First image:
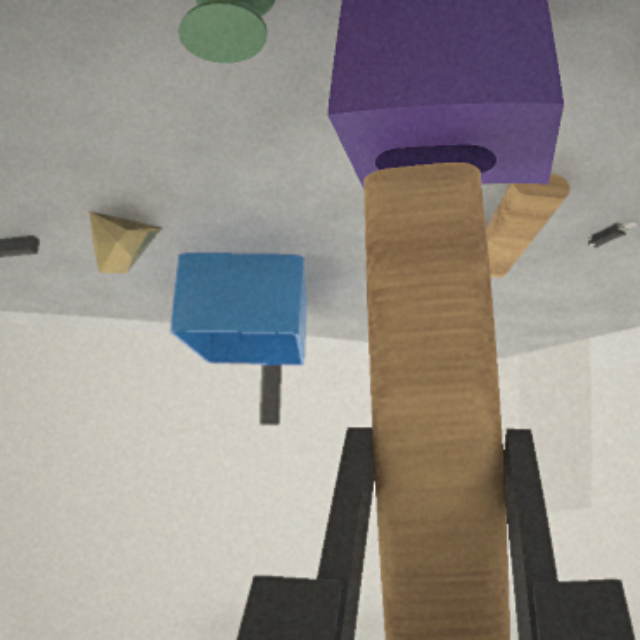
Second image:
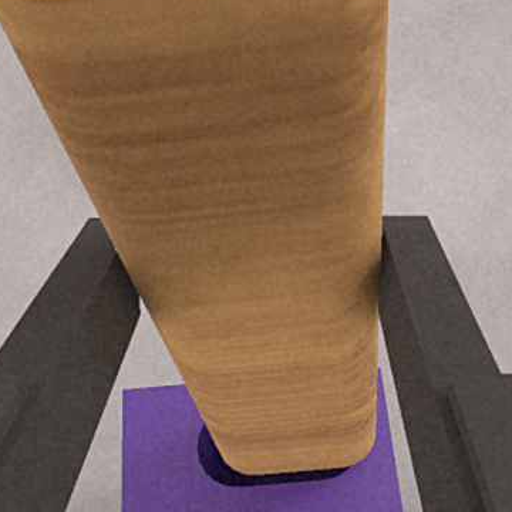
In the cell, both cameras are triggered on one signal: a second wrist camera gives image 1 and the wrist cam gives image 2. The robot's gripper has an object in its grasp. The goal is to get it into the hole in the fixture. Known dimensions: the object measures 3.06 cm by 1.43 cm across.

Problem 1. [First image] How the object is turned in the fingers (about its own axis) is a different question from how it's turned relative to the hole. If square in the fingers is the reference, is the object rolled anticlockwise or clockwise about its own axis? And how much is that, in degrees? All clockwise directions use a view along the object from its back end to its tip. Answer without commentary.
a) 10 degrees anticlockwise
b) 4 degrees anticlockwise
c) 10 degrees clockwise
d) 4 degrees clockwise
b
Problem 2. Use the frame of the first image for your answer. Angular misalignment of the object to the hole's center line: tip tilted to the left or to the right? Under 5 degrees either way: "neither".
neither
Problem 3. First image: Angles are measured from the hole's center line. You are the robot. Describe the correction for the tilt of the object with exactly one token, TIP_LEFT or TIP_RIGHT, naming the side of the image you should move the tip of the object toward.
TIP_RIGHT
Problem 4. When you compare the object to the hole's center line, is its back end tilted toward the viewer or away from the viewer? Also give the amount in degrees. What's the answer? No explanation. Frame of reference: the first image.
Away, 1 degree
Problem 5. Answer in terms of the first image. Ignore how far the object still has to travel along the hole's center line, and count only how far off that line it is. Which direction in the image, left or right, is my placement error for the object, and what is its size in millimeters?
Left, 4 mm
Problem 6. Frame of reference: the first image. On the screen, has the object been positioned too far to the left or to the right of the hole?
It has been positioned too far to the left.
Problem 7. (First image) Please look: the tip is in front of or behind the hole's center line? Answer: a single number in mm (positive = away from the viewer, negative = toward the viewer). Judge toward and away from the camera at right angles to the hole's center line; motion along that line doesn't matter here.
1
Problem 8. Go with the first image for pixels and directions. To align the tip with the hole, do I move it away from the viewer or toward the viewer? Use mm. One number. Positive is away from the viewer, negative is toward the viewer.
-1
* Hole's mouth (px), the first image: x=435, y=161
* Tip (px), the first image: x=421, y=178
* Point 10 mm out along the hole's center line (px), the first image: x=435, y=194
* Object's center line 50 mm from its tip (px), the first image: x=433, y=365
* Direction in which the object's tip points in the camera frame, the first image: [-0.05, -1.00, 0.08]
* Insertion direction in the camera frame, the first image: [0.01, -1.00, 0.09]
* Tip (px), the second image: x=296, y=432
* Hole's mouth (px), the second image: x=278, y=442
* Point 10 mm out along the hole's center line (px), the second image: x=277, y=427
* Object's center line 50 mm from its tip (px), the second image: x=273, y=334
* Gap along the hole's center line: 5 mm
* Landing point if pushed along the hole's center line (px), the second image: x=296, y=439
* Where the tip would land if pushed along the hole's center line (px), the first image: x=422, y=162
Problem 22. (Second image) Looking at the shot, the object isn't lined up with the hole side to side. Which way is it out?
Right
